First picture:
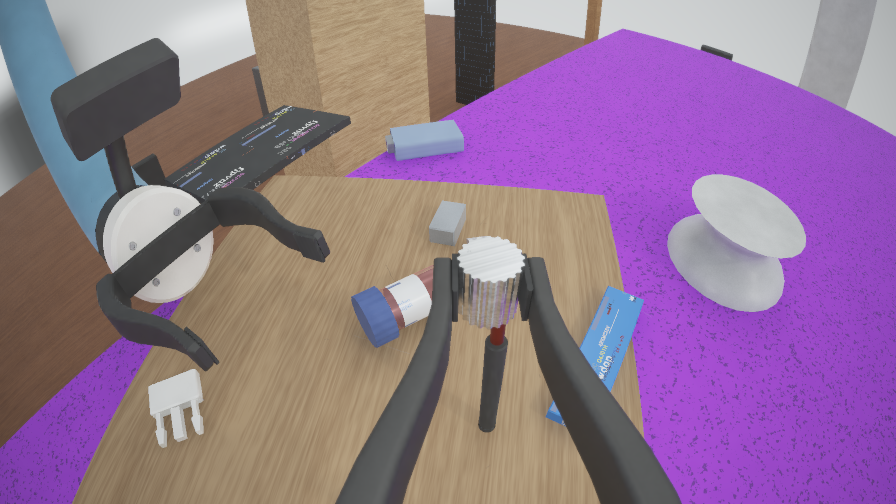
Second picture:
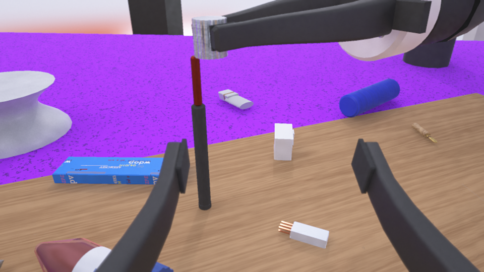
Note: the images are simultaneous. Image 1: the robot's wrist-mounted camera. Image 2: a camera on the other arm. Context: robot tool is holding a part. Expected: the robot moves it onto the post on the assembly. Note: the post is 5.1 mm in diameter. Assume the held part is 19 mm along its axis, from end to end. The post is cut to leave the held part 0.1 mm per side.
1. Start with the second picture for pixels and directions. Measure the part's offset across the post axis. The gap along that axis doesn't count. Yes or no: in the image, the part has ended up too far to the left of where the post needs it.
No
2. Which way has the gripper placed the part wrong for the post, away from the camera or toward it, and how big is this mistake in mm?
Toward the camera, 1.8 mm.
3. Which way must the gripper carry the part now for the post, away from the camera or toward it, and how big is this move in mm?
Away from the camera, 1.8 mm.
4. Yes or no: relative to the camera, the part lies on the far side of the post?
No
